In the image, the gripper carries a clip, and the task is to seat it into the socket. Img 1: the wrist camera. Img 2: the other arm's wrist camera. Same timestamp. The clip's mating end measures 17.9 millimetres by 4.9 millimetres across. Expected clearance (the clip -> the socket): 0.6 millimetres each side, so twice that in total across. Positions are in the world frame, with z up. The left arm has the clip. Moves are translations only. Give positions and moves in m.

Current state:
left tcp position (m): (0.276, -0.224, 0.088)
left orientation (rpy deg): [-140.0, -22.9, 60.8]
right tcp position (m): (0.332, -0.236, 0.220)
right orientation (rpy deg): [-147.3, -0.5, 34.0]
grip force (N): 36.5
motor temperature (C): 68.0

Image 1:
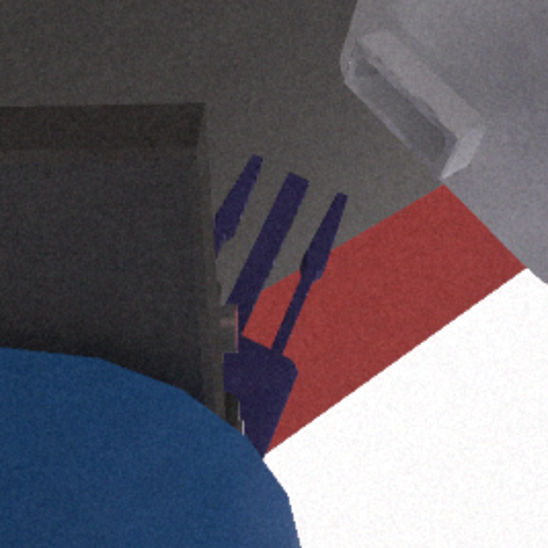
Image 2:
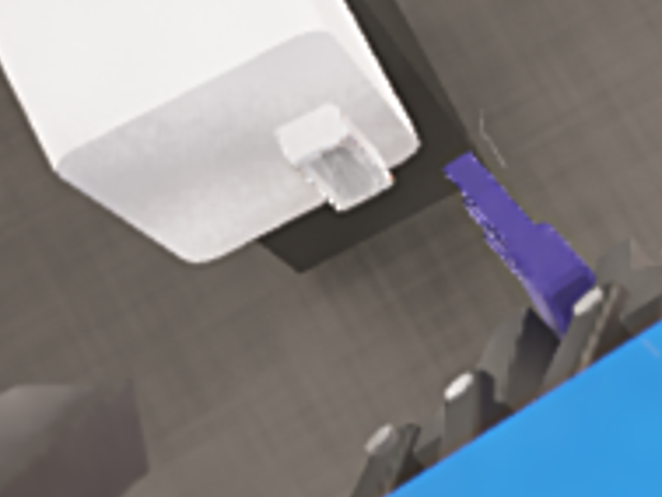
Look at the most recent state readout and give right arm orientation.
[-147.3, -0.5, 34.0]
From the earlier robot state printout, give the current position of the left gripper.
(0.276, -0.224, 0.088)
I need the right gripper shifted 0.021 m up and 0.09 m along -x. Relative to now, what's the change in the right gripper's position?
(-0.090, 0.000, 0.021)
